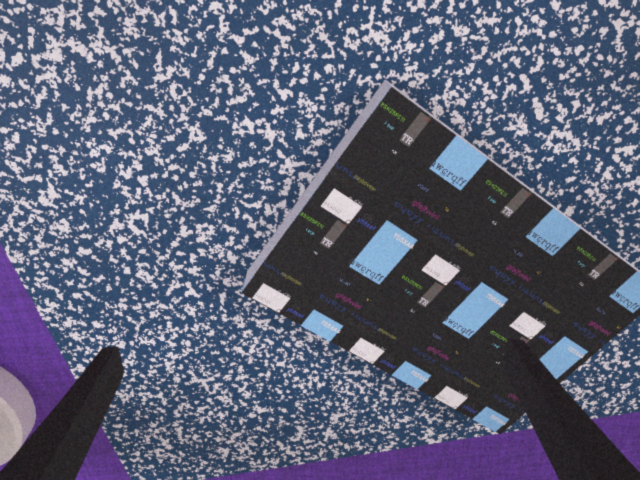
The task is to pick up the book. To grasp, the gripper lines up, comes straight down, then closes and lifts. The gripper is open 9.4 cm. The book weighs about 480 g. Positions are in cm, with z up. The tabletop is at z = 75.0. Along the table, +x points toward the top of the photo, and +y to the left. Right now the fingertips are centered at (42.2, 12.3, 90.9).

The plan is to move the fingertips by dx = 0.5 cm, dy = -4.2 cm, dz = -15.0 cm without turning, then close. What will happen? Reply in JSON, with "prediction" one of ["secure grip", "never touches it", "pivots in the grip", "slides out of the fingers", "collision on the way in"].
{"prediction": "collision on the way in"}

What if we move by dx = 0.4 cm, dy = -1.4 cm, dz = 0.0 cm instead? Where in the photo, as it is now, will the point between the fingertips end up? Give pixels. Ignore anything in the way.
(373, 339)

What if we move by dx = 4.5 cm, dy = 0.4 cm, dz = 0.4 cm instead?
(292, 188)

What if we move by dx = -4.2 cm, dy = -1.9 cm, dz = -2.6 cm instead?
(370, 403)
